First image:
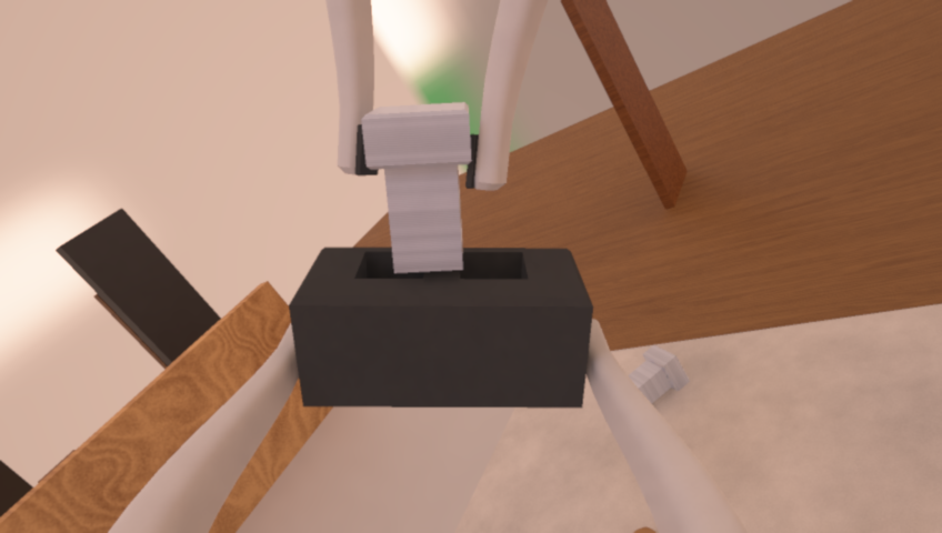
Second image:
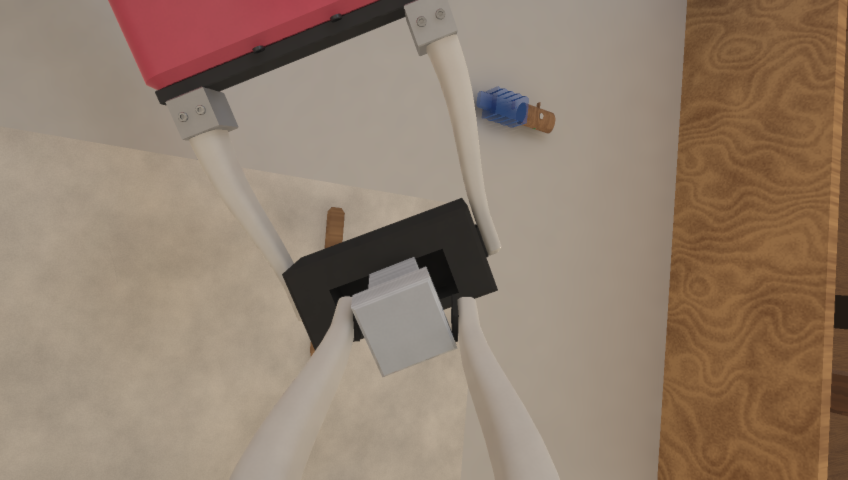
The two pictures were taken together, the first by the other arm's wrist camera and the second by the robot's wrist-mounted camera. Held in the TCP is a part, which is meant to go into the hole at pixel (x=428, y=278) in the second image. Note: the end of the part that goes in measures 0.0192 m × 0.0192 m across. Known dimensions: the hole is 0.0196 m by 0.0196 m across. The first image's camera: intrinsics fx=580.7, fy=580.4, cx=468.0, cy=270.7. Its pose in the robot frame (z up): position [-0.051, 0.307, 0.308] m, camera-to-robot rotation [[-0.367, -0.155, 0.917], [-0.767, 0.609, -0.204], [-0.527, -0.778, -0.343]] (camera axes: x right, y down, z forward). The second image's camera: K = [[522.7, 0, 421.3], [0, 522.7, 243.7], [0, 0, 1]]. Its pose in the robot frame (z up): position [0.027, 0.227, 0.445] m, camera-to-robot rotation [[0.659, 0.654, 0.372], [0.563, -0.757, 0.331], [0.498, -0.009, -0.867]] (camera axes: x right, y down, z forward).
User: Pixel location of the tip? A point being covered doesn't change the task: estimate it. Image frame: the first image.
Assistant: (430, 260)

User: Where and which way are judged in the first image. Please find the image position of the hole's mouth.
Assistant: (392, 264)

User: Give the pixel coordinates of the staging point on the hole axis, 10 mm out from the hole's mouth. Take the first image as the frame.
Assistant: (391, 233)

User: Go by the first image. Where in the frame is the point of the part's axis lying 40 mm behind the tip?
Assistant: (419, 121)

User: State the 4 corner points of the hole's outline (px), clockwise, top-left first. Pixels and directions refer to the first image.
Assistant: (365, 251), (427, 251), (423, 278), (354, 278)

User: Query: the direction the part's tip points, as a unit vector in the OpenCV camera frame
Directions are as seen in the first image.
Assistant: [0.05, 0.94, 0.35]

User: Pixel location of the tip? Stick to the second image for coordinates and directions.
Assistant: (400, 286)

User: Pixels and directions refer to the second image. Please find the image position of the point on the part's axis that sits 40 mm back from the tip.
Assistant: (404, 325)

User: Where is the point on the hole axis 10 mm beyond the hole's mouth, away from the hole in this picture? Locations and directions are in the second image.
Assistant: (428, 285)

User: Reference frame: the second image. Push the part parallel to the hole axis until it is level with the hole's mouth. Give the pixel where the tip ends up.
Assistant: (400, 285)

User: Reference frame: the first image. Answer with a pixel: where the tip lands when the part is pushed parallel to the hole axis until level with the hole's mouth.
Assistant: (430, 266)

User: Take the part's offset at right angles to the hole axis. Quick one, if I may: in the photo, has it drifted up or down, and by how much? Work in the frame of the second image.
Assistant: Down, 2.7 mm

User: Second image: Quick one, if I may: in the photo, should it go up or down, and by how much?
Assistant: Up, 2.7 mm

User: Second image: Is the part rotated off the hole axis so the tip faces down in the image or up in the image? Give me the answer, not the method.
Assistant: up

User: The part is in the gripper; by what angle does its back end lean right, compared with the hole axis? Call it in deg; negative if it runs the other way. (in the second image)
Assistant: 5

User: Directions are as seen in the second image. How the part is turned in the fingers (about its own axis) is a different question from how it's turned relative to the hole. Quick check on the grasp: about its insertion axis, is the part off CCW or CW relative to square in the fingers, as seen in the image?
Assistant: CCW

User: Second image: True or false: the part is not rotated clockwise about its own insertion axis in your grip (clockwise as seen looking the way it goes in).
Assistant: True

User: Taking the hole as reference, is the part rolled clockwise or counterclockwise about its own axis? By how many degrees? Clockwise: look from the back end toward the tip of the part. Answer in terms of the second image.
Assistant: counterclockwise, 1°

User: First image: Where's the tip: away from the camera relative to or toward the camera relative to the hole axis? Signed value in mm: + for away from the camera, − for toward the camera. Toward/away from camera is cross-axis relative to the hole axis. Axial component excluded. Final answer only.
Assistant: -2.6

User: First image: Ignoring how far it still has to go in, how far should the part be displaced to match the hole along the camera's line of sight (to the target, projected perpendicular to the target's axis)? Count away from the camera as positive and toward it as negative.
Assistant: +2.6 mm
